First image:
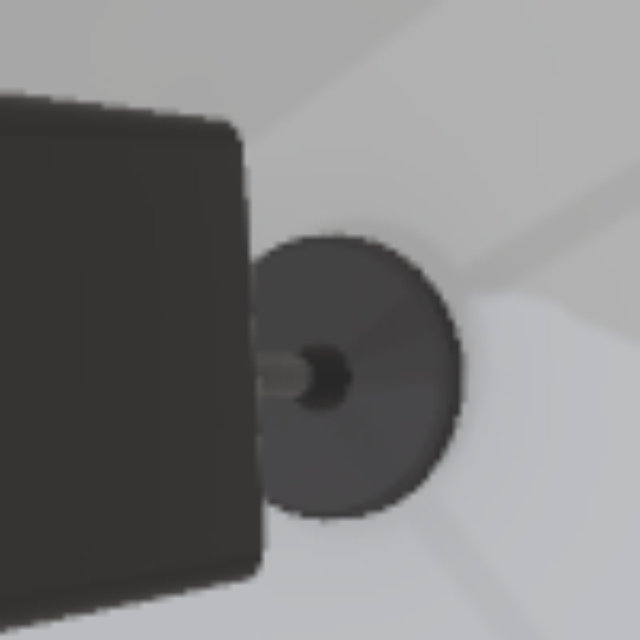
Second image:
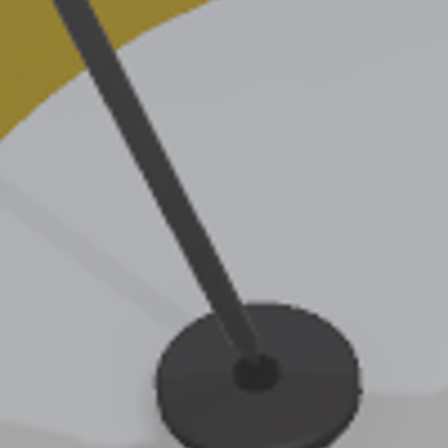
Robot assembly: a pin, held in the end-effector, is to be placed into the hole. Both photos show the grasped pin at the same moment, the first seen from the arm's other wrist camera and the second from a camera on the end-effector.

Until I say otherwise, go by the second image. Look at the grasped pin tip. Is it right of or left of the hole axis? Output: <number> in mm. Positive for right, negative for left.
+0.1
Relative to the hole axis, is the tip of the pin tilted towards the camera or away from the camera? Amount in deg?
Away, 1 deg
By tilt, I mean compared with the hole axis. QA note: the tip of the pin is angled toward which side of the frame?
Right
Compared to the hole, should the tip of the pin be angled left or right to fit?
Left.
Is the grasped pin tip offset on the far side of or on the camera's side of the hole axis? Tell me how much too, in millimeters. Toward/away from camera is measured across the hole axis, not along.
Camera's side, 0.1 mm
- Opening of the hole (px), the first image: (319, 377)
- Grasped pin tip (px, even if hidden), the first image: (308, 377)
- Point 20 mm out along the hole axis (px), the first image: (94, 386)
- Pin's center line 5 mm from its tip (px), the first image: (279, 376)
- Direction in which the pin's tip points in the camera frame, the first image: [0.21, 0.06, 0.98]
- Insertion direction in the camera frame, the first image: [0.43, 0.04, 0.90]
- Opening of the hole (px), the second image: (256, 373)
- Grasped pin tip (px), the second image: (256, 363)
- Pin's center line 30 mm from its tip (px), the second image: (96, 52)
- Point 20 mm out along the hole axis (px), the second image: (228, 156)
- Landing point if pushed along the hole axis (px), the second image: (257, 373)
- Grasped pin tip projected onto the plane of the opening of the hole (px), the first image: (318, 376)
